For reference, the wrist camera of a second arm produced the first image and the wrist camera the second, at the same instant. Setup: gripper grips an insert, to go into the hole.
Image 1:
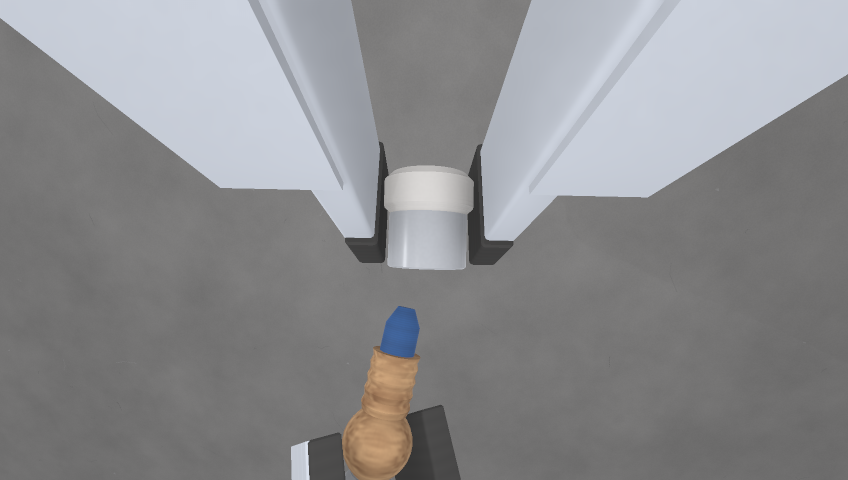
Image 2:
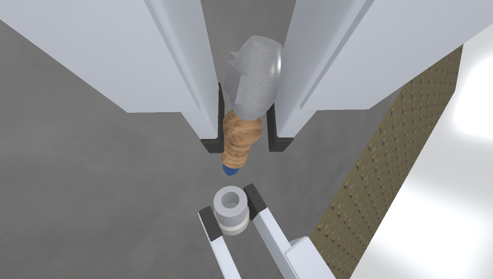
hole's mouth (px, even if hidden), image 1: [426, 267]
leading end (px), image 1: [406, 307]
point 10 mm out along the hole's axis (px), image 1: [425, 305]
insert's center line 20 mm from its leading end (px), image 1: [391, 379]
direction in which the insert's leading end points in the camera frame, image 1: [0.21, -0.96, 0.18]
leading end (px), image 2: [229, 172]
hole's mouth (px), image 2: [230, 199]
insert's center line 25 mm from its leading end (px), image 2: [237, 142]
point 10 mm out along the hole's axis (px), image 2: [229, 190]
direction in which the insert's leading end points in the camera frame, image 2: [-0.23, 0.72, 0.66]
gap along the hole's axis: 12 mm
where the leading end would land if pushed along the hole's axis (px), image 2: [230, 184]
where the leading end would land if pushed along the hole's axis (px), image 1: [408, 264]
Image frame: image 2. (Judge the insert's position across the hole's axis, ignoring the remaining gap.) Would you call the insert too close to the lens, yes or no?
No
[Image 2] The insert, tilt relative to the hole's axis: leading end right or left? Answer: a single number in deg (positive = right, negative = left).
-13
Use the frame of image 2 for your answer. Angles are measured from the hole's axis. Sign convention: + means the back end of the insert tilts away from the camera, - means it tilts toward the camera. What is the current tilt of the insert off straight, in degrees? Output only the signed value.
-3
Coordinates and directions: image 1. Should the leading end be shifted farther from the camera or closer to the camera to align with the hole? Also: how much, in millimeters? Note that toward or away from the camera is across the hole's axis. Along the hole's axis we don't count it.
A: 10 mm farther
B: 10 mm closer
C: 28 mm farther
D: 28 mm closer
B
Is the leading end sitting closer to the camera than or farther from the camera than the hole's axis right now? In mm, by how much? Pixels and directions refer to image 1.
10 mm farther
